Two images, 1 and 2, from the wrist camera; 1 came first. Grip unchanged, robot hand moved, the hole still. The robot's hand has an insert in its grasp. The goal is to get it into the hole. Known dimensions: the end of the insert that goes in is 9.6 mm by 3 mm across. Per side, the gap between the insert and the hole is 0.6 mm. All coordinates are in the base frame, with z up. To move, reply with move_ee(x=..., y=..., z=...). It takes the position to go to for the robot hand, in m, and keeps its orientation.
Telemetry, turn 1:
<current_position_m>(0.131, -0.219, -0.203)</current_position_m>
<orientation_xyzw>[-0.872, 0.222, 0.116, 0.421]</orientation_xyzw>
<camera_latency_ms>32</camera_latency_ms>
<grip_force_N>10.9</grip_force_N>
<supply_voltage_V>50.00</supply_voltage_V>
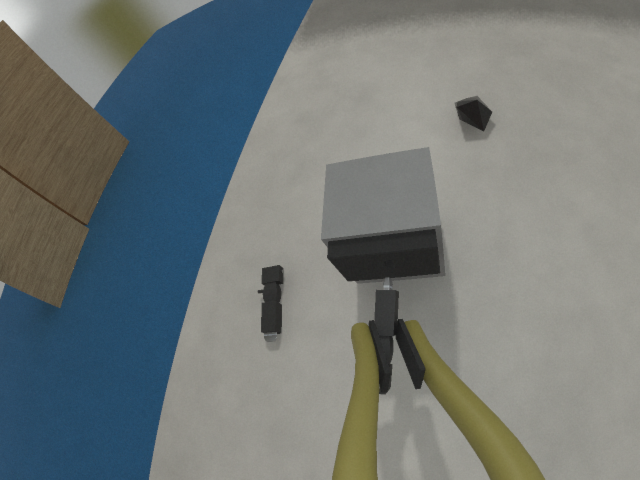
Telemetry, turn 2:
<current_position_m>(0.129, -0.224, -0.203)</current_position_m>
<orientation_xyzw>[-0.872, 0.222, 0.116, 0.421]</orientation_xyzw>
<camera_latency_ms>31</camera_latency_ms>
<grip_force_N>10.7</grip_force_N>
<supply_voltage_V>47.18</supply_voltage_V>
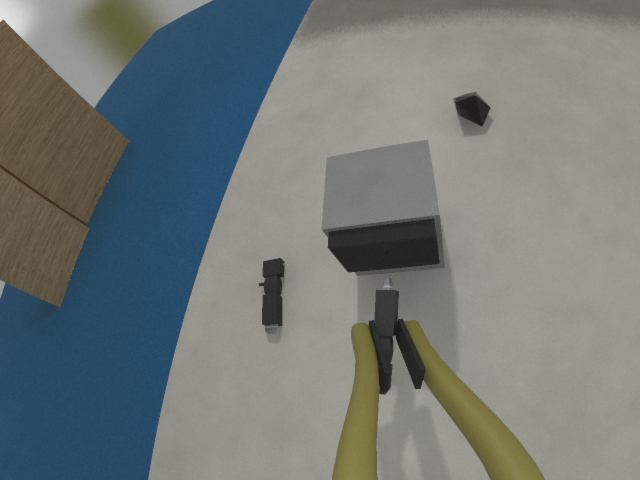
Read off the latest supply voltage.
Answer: 47.18 V

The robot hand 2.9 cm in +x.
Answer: move_ee(x=0.158, y=-0.224, z=-0.203)

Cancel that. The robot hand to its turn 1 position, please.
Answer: move_ee(x=0.131, y=-0.219, z=-0.203)
